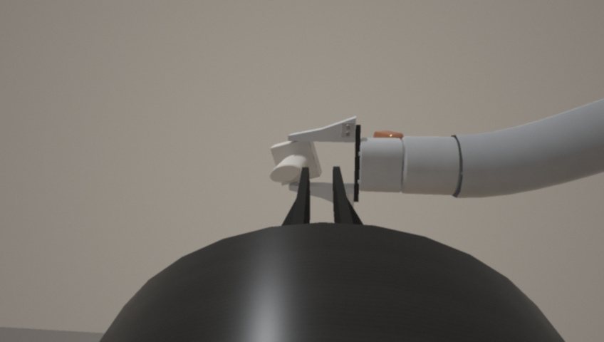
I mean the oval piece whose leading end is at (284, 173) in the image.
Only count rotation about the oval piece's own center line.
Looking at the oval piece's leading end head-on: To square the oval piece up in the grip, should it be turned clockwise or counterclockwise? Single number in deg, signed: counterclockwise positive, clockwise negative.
-16.0
